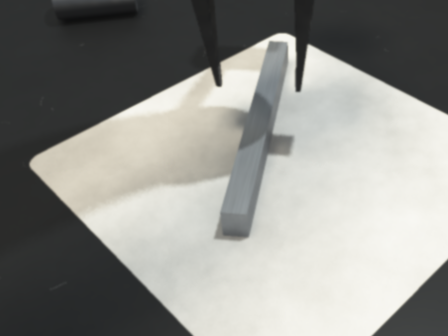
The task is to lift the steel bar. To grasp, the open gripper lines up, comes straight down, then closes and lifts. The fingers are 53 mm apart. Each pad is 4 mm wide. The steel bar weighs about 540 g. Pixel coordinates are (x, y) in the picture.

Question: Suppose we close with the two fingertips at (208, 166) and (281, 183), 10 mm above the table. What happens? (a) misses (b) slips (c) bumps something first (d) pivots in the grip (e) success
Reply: d
